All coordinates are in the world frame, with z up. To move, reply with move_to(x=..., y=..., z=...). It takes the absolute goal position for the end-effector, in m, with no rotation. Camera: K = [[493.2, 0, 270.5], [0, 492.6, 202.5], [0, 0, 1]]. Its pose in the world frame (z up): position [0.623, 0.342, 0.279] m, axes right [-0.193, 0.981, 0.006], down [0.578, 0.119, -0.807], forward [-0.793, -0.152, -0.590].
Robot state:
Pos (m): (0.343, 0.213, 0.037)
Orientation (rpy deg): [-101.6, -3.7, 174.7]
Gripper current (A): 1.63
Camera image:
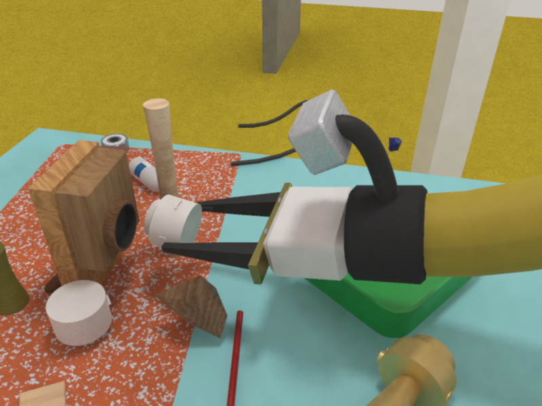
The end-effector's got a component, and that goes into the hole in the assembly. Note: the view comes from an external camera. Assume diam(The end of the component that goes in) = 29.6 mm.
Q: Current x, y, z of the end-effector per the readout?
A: (0.343, 0.213, 0.037)
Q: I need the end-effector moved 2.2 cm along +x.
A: move_to(x=0.365, y=0.213, z=0.037)
